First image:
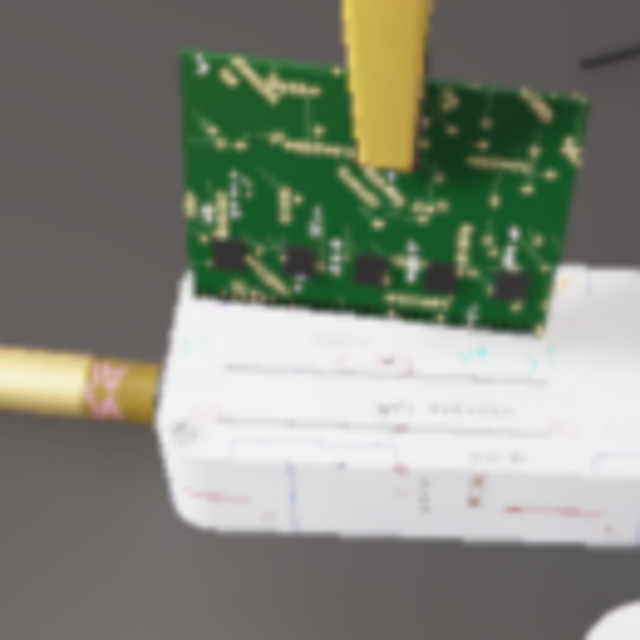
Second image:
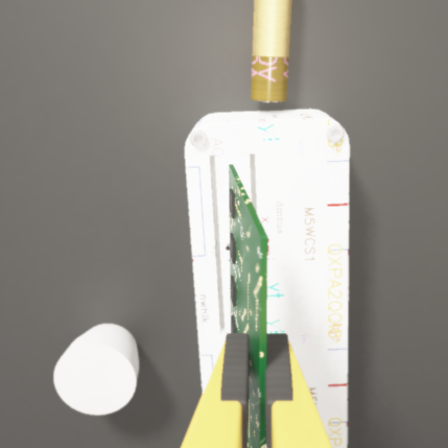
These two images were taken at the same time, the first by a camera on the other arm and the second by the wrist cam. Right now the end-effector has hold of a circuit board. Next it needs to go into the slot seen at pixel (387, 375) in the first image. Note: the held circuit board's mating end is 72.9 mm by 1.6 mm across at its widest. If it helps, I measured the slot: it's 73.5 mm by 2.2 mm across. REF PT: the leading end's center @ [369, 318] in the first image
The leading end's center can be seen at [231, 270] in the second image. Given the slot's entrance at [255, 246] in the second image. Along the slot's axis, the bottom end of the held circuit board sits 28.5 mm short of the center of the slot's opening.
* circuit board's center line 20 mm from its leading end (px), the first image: [375, 240]
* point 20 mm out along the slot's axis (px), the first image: [388, 316]
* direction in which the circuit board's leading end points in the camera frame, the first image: [-0.12, 0.70, 0.71]
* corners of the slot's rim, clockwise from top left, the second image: [249, 156], [255, 155], [261, 329], [256, 329]
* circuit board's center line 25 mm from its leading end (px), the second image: [242, 311]
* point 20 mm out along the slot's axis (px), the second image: [257, 268]
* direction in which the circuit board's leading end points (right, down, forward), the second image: [-0.17, -0.28, 0.94]
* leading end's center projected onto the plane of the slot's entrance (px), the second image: [233, 239]
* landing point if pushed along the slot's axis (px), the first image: [370, 403]
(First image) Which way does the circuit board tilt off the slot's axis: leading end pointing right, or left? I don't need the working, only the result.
left
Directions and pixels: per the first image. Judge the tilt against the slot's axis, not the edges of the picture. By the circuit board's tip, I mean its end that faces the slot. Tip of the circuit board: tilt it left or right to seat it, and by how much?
Right by 3°
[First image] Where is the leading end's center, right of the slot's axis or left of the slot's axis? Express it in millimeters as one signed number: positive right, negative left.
-4
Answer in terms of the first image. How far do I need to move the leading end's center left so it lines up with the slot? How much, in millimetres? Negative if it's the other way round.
-4
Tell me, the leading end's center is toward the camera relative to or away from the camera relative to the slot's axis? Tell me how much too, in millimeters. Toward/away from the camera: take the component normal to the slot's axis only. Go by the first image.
toward, 8 mm
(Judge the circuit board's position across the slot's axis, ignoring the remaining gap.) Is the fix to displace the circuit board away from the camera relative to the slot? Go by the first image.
Yes
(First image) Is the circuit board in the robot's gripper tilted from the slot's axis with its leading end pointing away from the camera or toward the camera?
toward
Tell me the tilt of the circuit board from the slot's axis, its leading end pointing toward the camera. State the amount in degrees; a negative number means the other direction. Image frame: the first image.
8
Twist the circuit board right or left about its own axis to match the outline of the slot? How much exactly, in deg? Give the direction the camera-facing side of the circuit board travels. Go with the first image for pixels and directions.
right, 2 degrees
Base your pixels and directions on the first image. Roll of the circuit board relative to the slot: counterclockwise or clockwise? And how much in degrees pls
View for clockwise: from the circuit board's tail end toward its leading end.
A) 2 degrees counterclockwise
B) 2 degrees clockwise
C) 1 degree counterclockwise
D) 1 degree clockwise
B
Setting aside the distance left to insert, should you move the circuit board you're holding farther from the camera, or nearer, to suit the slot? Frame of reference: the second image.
Farther
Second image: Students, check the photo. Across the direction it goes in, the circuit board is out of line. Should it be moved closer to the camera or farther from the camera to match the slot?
Farther
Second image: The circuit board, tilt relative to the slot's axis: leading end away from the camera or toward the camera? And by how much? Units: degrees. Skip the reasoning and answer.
toward, 3 degrees
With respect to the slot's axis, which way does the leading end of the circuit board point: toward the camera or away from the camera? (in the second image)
toward
